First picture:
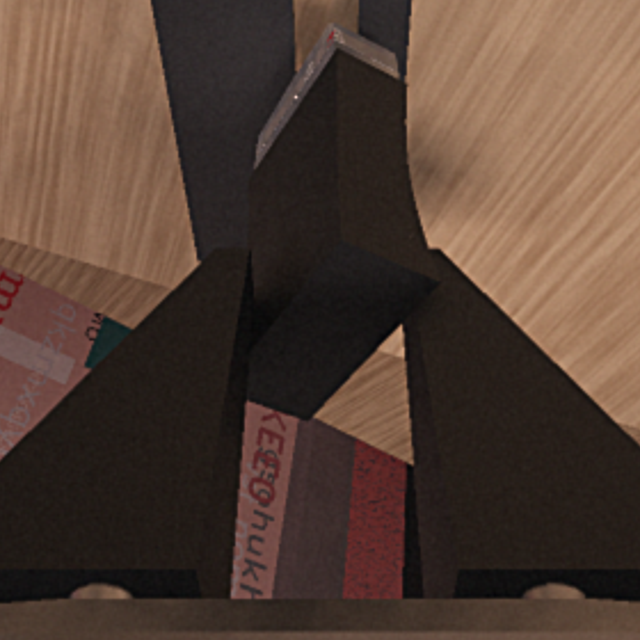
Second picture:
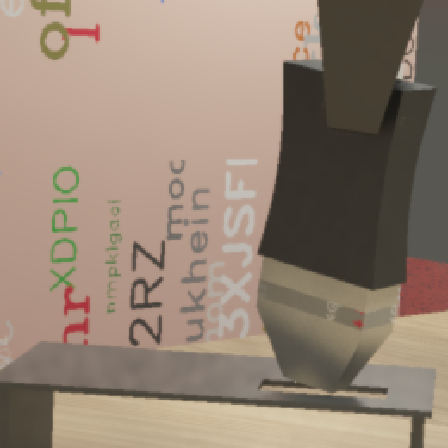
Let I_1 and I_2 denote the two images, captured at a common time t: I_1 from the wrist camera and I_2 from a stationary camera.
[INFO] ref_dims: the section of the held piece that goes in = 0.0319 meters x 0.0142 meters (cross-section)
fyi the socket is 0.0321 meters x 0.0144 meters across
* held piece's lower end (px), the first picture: [324, 56]
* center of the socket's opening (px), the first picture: [325, 44]
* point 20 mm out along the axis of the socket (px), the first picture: [314, 99]
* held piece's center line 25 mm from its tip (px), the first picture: [324, 119]
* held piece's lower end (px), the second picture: [314, 382]
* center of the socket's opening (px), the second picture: [323, 388]
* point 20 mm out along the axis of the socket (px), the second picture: [328, 310]
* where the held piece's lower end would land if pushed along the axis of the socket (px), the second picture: [314, 388]
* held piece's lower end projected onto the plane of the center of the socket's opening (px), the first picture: [325, 53]

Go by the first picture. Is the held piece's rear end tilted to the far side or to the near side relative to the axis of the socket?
near side

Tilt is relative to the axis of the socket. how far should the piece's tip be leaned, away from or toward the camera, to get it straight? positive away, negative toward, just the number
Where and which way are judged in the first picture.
-6.3°

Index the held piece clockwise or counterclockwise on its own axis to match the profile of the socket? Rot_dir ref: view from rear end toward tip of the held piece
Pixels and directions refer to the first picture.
counterclockwise

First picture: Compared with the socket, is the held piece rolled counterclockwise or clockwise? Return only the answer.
clockwise

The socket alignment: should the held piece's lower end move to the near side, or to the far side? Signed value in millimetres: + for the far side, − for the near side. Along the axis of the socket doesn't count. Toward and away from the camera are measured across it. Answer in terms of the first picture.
-2.3

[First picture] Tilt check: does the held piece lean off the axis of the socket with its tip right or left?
left

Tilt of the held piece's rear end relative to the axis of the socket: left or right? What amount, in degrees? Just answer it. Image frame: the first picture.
5.5° right

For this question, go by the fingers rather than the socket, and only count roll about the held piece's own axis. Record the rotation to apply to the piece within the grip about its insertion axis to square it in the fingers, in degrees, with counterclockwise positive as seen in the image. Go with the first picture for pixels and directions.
+30.3°

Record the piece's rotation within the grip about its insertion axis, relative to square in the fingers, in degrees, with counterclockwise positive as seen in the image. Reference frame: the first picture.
-30.3°

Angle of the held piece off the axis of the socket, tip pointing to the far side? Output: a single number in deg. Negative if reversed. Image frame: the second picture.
+6.8

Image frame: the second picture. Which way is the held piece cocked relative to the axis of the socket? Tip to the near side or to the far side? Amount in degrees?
6.8° to the far side
